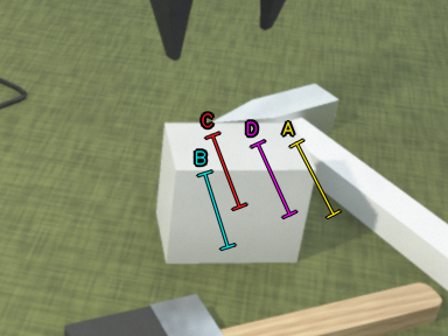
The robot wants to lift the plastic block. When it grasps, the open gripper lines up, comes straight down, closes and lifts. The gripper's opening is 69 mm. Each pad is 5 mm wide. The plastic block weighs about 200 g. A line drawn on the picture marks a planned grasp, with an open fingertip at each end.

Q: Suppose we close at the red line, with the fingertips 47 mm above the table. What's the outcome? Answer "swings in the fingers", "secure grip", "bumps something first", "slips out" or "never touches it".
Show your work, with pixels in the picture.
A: Open fingertips: (212, 135) and (239, 206)
Way in: clear.
The fingers overlap it by 16 mm from their tips.
Width at the pads: 46 mm
Once gripped, the pads press on it head-on.
Weight: about 200 g
Center of mass: (230, 192), 5 mm horizontally from the middle of where it's gripped
The pads can hold that.
Answer: secure grip
